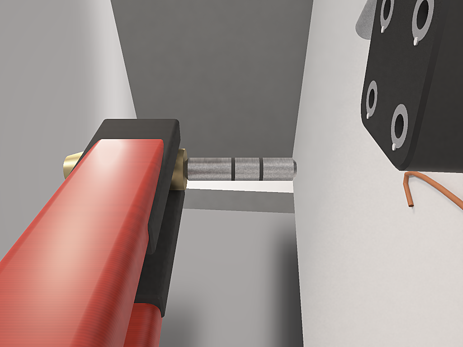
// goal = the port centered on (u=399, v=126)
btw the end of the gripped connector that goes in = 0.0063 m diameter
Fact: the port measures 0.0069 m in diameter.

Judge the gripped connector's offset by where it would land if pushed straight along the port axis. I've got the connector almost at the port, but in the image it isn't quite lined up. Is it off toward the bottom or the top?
bottom
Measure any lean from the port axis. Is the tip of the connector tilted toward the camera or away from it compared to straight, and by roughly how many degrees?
Away from the camera, 3°
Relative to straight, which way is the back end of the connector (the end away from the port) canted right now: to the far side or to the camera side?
Camera side
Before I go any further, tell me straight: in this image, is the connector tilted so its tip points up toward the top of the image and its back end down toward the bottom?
Yes
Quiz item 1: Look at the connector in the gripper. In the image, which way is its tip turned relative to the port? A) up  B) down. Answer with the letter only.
A
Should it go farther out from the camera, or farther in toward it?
Farther out from the camera, 5.2 mm.
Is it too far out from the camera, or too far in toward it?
Too far in toward the camera, 5.2 mm.
